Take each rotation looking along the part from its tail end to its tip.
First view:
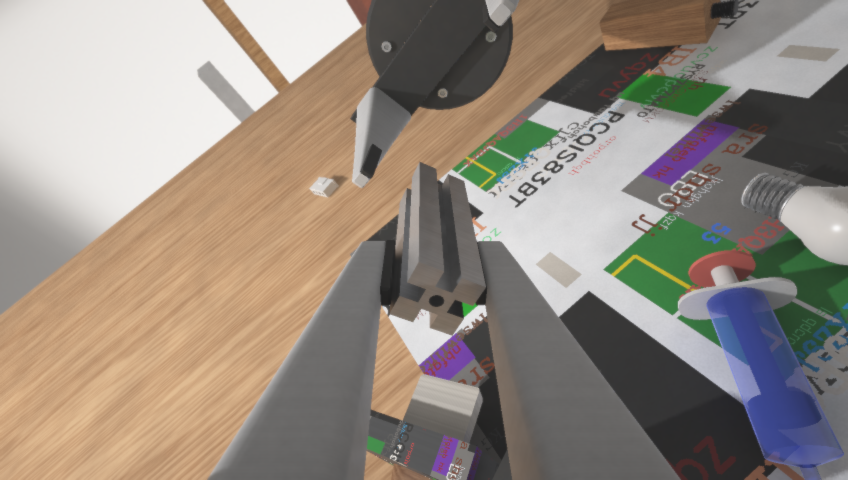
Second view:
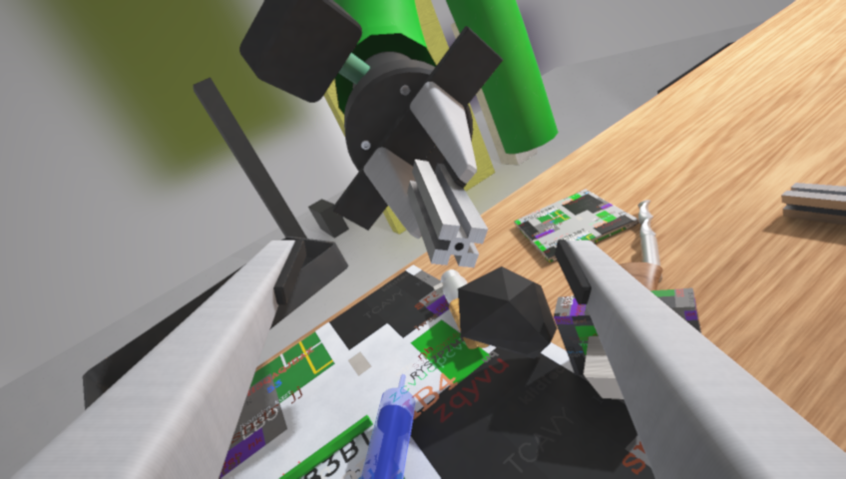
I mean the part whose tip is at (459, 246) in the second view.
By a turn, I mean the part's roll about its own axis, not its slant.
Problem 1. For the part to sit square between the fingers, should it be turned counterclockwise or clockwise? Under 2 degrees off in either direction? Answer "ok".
counterclockwise
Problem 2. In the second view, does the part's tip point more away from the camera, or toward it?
toward
